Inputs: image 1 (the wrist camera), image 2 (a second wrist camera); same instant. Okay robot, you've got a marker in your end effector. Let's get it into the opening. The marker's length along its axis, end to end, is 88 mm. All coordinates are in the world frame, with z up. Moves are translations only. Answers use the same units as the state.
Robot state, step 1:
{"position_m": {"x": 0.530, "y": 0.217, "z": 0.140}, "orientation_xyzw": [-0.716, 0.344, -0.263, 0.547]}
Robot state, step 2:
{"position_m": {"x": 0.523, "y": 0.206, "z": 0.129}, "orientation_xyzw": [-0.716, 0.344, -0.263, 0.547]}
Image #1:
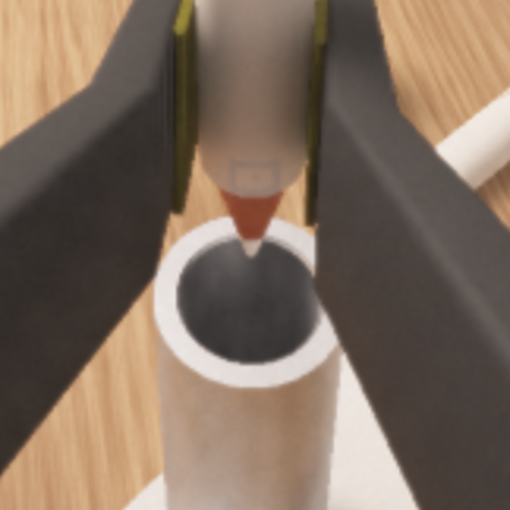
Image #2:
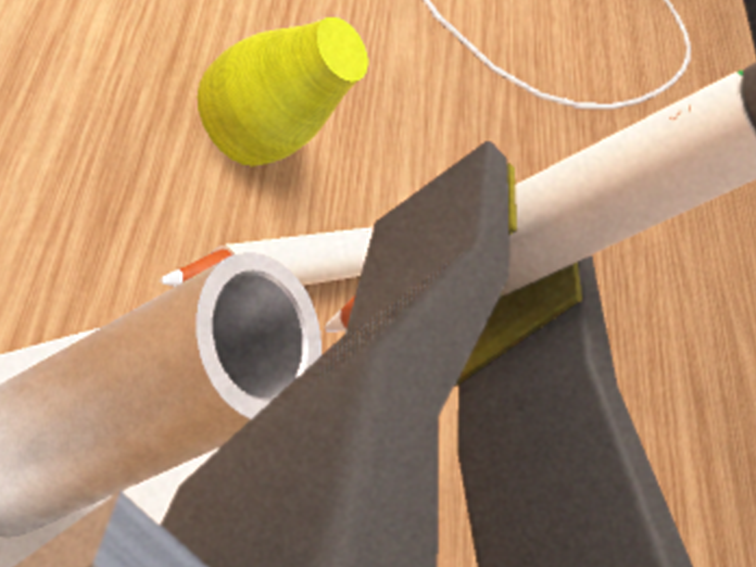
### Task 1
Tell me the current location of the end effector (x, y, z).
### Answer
{"x": 0.523, "y": 0.206, "z": 0.129}
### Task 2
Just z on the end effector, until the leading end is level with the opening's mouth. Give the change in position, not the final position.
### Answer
{"x": 0.000, "y": 0.000, "z": -0.019}
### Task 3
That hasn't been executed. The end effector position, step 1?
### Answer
{"x": 0.530, "y": 0.217, "z": 0.140}
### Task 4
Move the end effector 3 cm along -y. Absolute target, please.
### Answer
{"x": 0.523, "y": 0.176, "z": 0.129}
